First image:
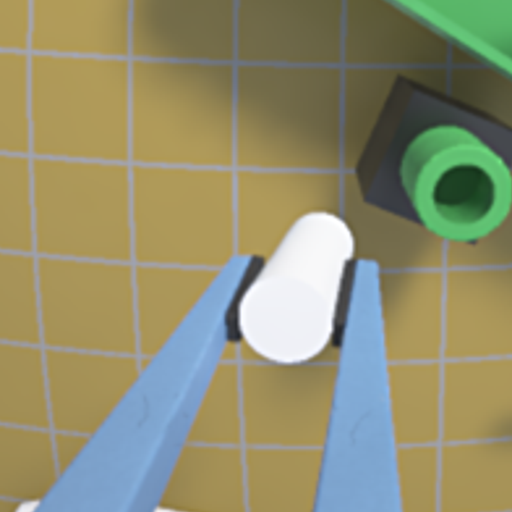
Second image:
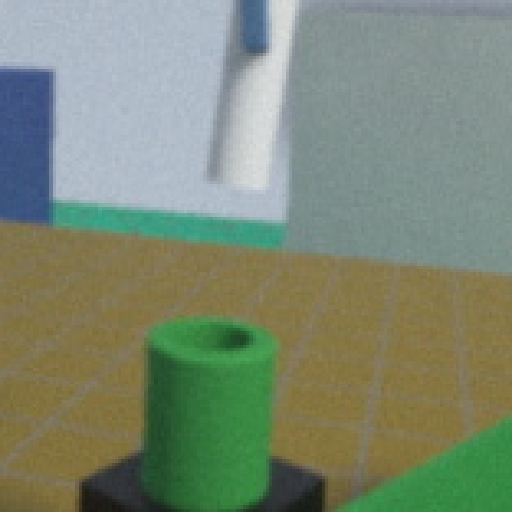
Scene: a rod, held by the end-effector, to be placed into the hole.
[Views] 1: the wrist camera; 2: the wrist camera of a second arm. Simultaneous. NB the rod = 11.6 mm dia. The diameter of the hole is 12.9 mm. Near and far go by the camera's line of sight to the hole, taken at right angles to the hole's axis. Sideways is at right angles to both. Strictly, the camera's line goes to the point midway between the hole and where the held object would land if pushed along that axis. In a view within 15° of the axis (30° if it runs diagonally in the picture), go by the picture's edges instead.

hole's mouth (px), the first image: [464, 194]
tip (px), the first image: [319, 245]
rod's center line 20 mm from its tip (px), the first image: [306, 273]
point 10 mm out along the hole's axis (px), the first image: [474, 207]
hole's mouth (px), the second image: [212, 336]
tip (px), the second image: [235, 185]
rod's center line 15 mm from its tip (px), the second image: [248, 105]
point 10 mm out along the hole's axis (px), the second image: [215, 273]
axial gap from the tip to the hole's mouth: 20 mm
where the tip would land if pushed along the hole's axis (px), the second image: [229, 286]
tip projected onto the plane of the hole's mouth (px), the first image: [317, 216]
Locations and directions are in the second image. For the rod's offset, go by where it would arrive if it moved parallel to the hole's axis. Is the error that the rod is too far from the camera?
Yes
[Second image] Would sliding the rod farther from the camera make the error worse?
Yes
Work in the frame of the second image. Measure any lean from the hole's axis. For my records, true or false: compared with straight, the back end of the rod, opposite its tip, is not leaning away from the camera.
False
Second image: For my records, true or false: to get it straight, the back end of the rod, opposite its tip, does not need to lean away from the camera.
True
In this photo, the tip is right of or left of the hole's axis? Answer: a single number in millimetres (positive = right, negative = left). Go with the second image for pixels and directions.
3
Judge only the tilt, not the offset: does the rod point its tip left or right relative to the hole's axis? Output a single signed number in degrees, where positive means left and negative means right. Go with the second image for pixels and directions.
6.1
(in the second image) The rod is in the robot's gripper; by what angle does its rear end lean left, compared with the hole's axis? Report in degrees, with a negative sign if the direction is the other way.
-6.1
